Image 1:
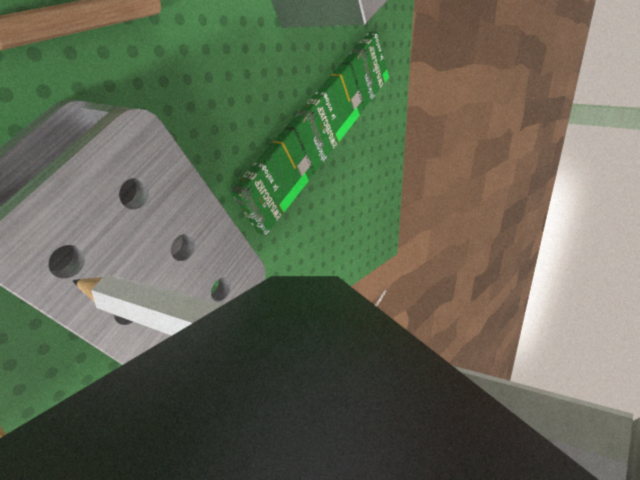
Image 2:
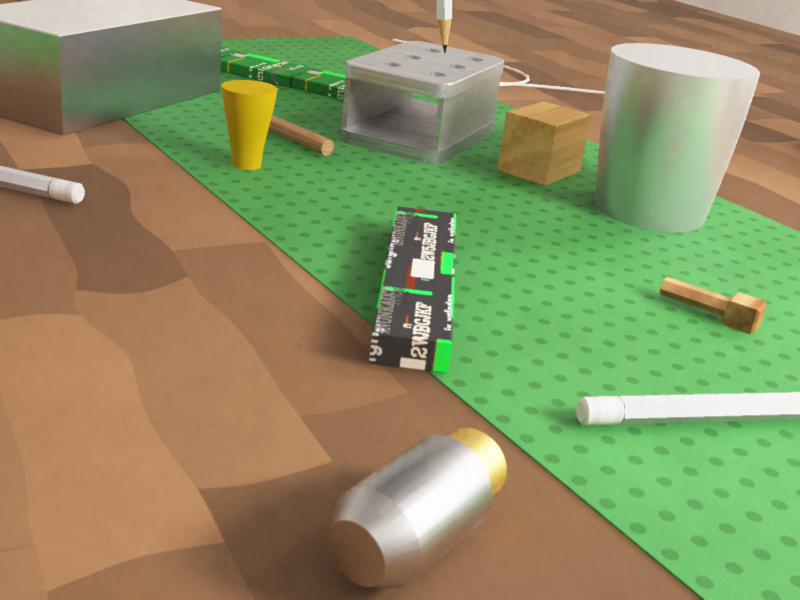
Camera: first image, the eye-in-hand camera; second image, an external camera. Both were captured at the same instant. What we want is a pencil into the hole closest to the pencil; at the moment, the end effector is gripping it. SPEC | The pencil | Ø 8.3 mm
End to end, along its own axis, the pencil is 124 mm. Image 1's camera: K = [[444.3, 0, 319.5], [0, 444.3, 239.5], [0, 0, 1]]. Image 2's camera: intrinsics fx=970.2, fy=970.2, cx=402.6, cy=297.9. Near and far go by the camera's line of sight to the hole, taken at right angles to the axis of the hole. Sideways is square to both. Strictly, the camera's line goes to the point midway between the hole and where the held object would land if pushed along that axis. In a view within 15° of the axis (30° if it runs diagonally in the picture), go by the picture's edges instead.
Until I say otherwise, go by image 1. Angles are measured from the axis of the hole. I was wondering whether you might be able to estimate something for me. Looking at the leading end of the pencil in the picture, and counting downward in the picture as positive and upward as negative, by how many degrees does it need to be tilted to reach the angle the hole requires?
-7°
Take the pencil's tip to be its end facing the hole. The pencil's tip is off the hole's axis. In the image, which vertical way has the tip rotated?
Down
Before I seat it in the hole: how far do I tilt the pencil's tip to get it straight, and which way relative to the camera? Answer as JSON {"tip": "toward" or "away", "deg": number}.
{"tip": "toward", "deg": 6}
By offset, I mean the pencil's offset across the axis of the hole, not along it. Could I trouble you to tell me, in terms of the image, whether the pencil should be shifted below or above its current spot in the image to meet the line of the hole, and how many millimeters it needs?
Above, 3 mm
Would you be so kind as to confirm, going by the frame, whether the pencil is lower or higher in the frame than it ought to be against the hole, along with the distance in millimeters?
Lower, 3 mm
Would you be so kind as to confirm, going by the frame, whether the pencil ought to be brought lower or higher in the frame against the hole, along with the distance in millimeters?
Higher, 3 mm
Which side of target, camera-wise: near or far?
Near.
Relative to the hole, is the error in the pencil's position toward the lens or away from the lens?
Toward the lens
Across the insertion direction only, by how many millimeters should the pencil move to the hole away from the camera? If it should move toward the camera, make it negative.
+2 mm
